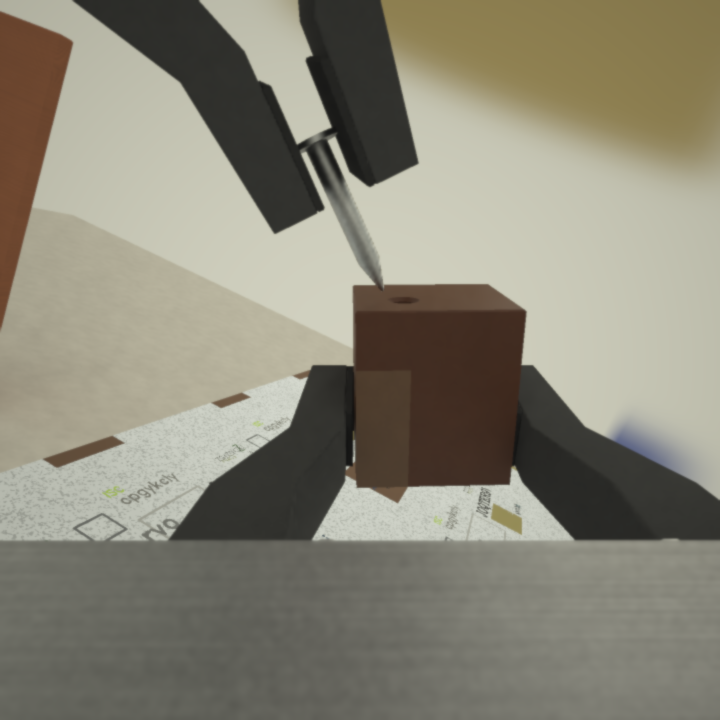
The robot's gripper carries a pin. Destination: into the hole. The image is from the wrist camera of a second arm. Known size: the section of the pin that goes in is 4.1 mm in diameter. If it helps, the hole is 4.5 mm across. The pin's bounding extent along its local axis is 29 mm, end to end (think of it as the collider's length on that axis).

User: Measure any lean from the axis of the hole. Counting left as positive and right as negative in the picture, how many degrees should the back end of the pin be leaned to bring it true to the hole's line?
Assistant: -24.7°
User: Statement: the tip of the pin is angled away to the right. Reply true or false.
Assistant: true
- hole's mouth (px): (403, 300)
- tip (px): (382, 290)
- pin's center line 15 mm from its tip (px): (348, 214)
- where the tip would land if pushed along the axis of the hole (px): (382, 300)
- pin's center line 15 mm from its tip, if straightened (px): (383, 206)
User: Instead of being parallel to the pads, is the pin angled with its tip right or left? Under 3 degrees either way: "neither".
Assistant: neither
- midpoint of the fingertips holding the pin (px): (338, 190)
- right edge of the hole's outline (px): (415, 300)
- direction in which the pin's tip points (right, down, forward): [0.42, 0.86, 0.29]
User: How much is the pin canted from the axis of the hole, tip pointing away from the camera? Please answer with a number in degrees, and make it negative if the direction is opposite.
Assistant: +2.0
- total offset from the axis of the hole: 4.0 mm
